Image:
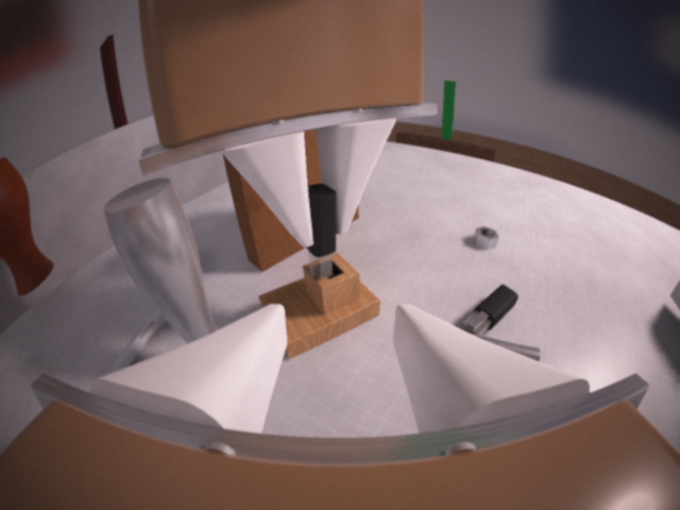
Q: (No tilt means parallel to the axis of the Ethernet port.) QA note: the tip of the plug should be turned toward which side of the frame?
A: Right
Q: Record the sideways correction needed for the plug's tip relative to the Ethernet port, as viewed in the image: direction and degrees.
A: Right, 3°
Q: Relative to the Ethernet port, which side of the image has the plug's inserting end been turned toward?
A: Left
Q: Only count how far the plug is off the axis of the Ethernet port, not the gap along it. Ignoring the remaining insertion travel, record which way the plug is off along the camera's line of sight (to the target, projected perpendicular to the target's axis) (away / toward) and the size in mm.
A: Toward, 2 mm
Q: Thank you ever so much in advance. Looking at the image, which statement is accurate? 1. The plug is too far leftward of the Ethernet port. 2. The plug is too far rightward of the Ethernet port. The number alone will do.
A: 1
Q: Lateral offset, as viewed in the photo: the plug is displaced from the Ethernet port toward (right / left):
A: Left
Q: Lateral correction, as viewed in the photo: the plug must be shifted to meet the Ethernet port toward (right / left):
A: Right
